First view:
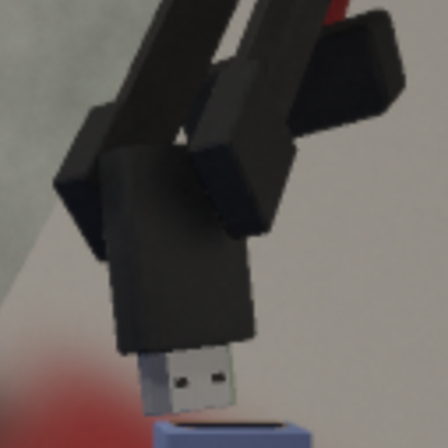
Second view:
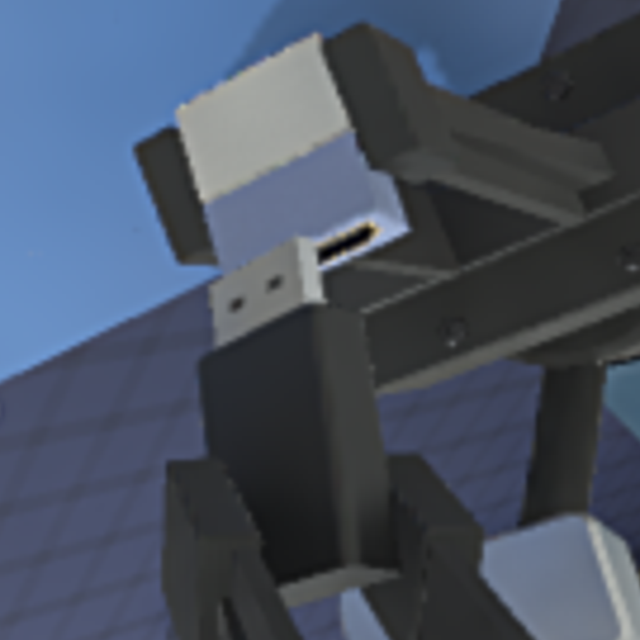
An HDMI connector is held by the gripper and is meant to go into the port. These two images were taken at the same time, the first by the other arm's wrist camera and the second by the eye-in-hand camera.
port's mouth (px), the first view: (230, 425)
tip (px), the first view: (194, 410)
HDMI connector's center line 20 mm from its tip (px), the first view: (179, 271)
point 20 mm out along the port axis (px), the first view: (236, 279)
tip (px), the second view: (266, 263)
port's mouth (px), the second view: (316, 256)
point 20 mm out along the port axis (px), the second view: (367, 416)
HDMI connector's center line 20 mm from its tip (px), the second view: (288, 431)
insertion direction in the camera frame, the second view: [-0.19, -0.91, 0.37]
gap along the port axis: 1.2 mm
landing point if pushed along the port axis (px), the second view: (263, 254)
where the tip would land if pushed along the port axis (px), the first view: (193, 418)
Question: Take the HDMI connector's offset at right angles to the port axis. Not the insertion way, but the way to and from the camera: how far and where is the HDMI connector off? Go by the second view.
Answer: 5.3 mm too close to the camera
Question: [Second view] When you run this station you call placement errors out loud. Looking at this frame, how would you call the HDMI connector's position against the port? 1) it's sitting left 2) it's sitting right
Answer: 1
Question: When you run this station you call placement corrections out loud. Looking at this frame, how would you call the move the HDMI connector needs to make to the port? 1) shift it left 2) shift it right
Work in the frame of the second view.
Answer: 2
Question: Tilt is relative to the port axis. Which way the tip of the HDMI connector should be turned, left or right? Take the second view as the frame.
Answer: It should be turned to the left.
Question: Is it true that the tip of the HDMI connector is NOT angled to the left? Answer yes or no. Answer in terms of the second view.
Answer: yes
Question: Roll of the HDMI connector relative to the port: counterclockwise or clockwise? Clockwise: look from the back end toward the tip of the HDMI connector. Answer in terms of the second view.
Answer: counterclockwise
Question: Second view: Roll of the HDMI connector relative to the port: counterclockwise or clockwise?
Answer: counterclockwise
